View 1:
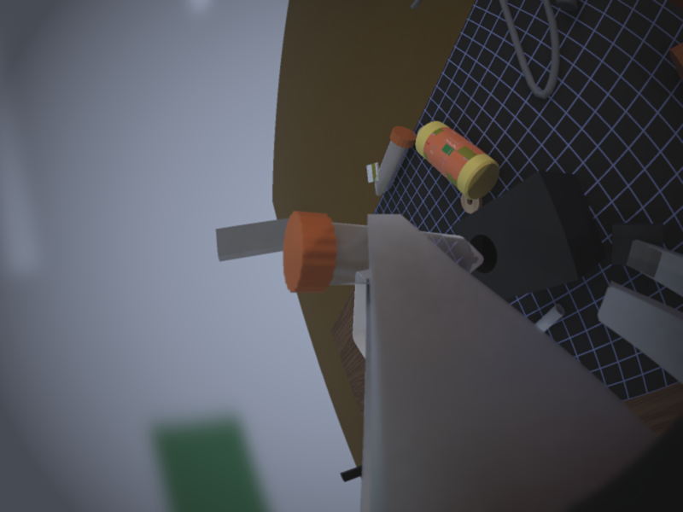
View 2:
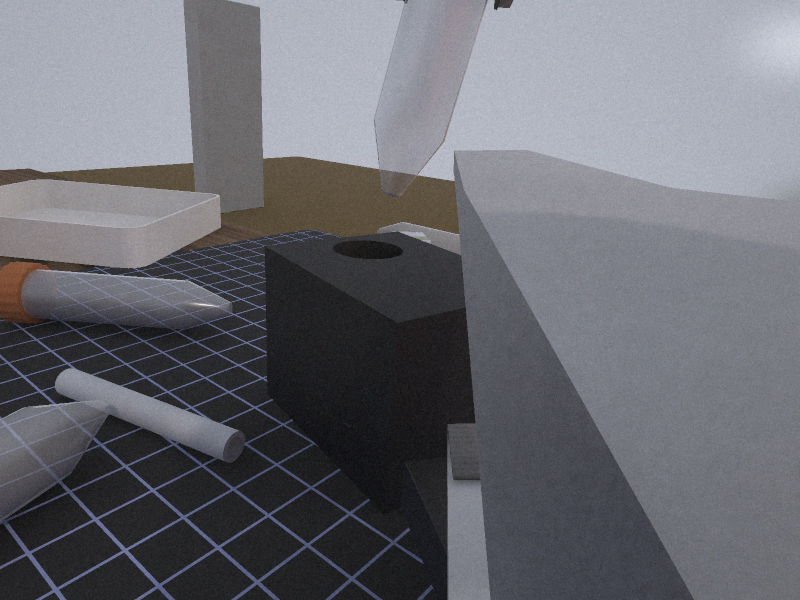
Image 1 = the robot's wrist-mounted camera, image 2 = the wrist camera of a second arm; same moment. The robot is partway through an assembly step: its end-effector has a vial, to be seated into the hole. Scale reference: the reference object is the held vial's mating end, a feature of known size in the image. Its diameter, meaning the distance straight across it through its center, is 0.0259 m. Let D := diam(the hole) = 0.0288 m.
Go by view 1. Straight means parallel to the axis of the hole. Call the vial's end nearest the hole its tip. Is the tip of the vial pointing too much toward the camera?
No
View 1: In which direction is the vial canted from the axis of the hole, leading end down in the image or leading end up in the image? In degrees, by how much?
11° down
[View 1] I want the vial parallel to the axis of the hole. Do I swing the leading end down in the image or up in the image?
up
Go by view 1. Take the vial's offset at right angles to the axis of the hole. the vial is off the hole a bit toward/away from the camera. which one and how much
toward, 20 mm
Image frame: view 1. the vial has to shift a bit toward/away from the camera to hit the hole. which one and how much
away, 20 mm
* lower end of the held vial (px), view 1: (479, 259)
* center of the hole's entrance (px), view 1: (482, 254)
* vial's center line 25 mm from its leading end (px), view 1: (453, 258)
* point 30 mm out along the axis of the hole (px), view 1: (453, 261)
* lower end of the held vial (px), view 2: (390, 194)
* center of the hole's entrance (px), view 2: (368, 249)
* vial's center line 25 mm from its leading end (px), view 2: (410, 125)
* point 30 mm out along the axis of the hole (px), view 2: (371, 175)
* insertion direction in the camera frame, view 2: [-0.07, 0.94, 0.34]
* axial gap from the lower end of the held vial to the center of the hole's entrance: 26 mm
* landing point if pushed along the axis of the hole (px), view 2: (386, 263)
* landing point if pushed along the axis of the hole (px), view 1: (502, 252)
